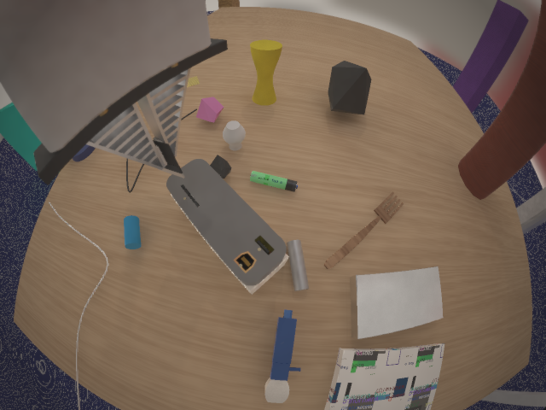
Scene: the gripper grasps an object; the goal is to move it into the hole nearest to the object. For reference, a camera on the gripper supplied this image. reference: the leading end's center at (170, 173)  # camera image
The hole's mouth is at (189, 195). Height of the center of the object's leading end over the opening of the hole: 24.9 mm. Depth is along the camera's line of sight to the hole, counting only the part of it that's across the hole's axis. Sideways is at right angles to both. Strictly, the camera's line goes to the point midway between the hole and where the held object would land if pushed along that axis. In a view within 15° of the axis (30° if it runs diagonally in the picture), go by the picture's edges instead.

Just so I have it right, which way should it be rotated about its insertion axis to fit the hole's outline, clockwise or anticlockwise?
Clockwise
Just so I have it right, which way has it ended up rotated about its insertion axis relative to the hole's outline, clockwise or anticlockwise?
Anticlockwise
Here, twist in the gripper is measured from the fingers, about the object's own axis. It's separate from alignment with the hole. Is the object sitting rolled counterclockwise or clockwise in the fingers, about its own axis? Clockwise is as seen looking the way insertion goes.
counterclockwise
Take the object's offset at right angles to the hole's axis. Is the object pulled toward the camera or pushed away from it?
pushed
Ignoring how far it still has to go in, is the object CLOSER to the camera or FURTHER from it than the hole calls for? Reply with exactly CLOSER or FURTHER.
FURTHER
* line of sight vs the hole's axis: 34°
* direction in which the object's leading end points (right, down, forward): [0.00, 0.51, 0.86]
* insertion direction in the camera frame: [-0.04, 0.46, 0.89]
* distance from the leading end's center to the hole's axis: 5.4 mm
